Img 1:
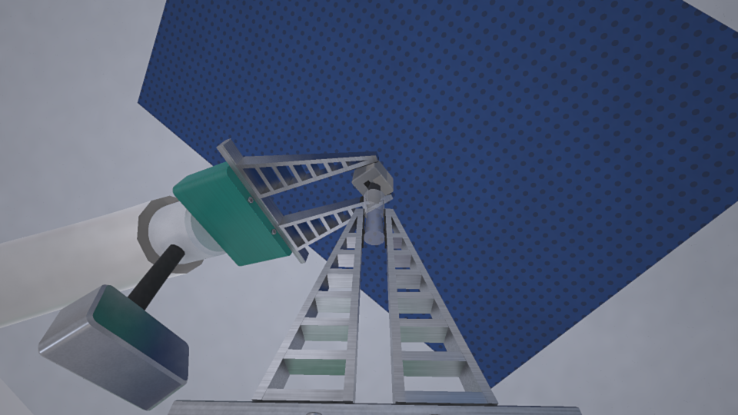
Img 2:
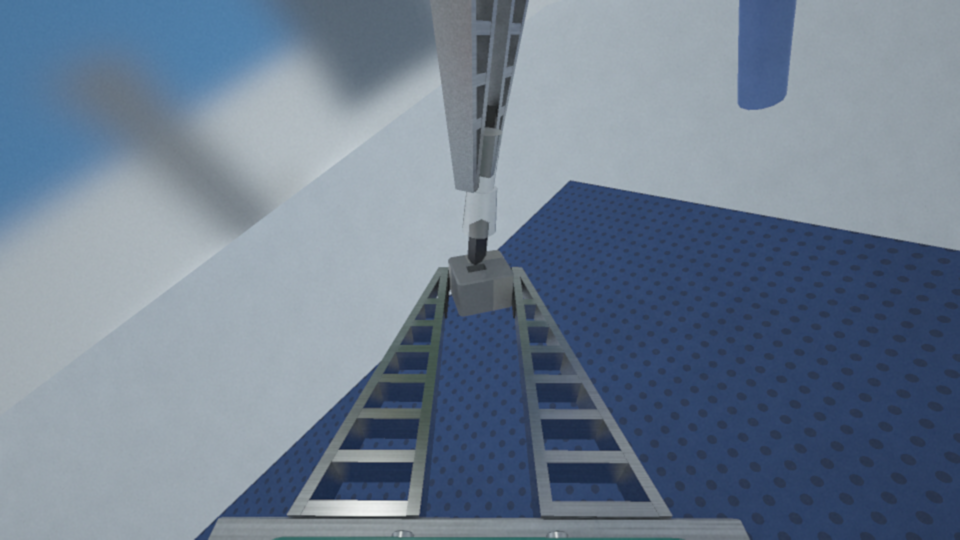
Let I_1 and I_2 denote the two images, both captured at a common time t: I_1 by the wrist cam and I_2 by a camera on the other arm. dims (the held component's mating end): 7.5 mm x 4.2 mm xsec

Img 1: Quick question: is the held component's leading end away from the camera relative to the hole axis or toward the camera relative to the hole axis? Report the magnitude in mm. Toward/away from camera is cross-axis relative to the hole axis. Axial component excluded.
toward, 1.7 mm

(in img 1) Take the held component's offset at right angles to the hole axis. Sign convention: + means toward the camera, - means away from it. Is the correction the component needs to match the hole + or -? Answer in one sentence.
The correction is -.

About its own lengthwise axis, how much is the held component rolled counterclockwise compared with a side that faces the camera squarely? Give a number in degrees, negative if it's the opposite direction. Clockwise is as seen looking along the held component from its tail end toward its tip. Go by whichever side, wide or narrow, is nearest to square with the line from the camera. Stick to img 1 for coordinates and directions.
-21.0

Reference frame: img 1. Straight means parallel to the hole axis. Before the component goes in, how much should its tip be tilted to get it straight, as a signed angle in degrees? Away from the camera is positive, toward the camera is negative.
+3.7°

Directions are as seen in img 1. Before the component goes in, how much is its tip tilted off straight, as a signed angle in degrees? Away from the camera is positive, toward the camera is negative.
-3.7°

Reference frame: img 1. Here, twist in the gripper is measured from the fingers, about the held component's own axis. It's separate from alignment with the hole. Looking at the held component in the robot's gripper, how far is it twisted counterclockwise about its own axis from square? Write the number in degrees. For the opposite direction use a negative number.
-20.7

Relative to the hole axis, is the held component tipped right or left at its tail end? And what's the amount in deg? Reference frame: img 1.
right, 2.7°

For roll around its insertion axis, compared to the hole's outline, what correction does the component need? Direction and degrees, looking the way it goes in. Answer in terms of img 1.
Clockwise 32.0°
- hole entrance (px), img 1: (369, 185)
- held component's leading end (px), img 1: (374, 184)
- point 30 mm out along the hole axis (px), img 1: (366, 209)
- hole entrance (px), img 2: (476, 268)
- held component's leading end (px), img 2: (476, 262)
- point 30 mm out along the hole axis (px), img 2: (475, 201)
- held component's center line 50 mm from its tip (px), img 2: (485, 142)
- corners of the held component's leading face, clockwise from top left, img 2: (470, 263), (477, 259), (482, 261), (475, 265)
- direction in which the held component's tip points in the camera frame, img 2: [-0.07, 0.82, 0.56]
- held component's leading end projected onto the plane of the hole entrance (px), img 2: (476, 262)
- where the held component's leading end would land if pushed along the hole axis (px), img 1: (374, 184)

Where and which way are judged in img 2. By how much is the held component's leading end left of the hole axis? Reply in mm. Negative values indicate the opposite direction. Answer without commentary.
-0.1

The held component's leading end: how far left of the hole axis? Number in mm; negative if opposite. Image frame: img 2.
-0.1
